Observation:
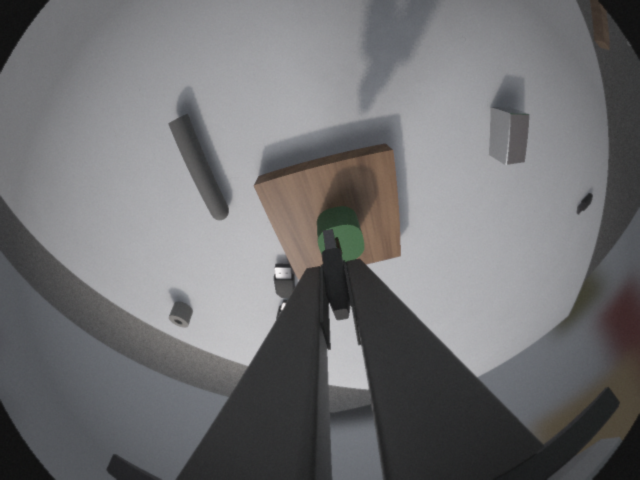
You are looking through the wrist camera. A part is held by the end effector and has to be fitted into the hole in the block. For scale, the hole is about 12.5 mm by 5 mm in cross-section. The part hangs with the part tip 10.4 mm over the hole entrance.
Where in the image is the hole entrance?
(335, 246)
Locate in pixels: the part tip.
(329, 238)
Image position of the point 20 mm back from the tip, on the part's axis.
(335, 276)
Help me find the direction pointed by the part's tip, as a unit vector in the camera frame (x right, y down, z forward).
[-0.10, -0.73, 0.67]
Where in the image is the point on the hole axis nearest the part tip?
(337, 260)
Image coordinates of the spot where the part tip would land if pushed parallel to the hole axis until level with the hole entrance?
(328, 225)
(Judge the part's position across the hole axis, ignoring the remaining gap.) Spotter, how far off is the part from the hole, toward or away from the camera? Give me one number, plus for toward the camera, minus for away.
+14 mm
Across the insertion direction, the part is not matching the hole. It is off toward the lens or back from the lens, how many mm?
Toward the lens, 14 mm.
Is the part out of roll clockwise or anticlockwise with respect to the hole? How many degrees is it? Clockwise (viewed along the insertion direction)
4° clockwise
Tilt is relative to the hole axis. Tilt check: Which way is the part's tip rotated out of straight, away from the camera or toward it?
The tip is rotated 10° toward the camera.
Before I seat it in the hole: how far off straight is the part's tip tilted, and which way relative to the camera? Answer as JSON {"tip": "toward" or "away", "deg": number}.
{"tip": "toward", "deg": 10}
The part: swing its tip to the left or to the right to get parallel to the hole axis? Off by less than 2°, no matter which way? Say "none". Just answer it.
none
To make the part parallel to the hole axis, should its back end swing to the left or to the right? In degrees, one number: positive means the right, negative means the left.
-1
